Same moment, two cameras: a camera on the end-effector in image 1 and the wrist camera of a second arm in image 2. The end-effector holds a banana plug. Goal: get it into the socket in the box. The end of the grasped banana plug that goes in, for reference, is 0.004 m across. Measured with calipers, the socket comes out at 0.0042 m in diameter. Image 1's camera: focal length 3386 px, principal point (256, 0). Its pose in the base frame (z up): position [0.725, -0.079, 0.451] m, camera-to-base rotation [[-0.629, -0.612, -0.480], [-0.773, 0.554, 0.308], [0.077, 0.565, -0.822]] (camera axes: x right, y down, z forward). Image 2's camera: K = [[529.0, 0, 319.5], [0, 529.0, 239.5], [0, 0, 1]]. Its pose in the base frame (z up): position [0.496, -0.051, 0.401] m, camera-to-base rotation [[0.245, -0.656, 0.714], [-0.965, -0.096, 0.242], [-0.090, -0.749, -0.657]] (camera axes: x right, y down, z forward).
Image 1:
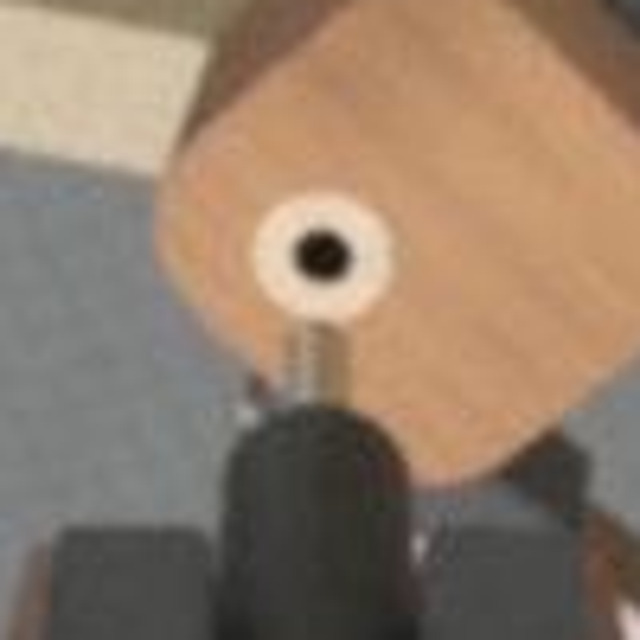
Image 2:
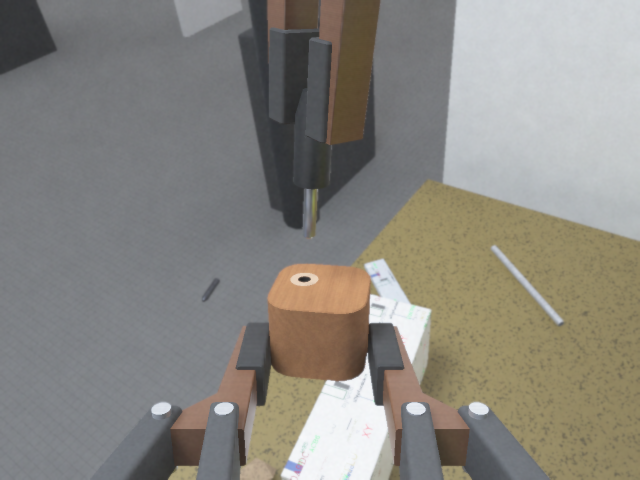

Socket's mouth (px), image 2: (304, 279)
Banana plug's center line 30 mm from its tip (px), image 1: (316, 600)
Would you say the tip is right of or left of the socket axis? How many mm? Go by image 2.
Right, 1.7 mm
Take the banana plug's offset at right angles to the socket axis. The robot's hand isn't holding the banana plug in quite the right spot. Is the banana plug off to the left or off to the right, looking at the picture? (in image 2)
It's off to the right.
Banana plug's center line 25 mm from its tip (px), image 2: (312, 159)
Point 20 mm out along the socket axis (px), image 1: (287, 397)
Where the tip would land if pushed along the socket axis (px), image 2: (309, 279)
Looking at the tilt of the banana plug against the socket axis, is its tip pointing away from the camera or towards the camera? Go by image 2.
Away
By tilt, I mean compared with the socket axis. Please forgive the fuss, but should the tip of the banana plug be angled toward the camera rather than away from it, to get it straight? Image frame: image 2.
Yes
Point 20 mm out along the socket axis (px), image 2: (302, 221)
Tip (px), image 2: (308, 236)
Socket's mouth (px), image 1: (322, 256)
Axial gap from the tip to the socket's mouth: 15.0 mm
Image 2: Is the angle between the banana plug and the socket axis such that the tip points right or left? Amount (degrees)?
Left, 3°
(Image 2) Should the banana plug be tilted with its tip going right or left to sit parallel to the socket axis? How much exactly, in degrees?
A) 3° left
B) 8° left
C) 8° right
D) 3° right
D
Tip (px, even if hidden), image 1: (317, 343)
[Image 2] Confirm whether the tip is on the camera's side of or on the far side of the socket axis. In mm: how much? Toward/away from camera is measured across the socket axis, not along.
Camera's side, 0.4 mm
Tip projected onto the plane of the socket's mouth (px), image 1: (342, 240)
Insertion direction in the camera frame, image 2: [0.01, 0.92, 0.40]
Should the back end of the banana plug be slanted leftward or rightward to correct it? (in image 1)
It should be slanted leftward.
